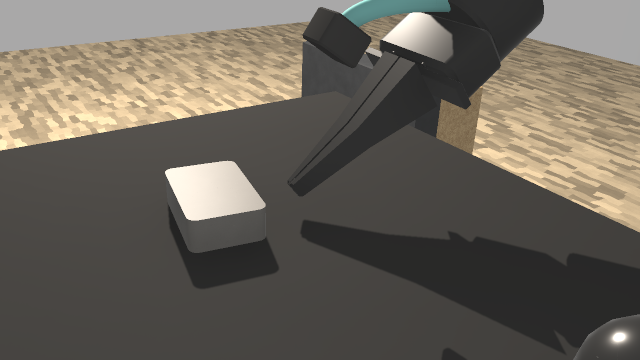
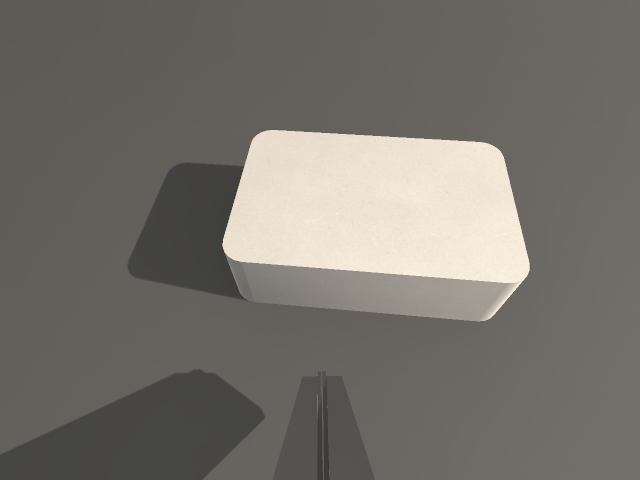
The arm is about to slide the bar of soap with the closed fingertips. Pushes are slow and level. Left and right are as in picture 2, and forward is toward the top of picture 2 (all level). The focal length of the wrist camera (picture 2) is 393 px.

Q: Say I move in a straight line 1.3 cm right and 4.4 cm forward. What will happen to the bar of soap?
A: It slides along with almost no turn.

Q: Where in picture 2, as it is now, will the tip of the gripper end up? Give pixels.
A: (366, 235)

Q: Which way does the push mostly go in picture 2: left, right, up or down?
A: up

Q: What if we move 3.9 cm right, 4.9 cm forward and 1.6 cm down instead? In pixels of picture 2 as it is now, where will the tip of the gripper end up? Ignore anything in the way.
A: (439, 251)

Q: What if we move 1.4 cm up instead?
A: (322, 377)
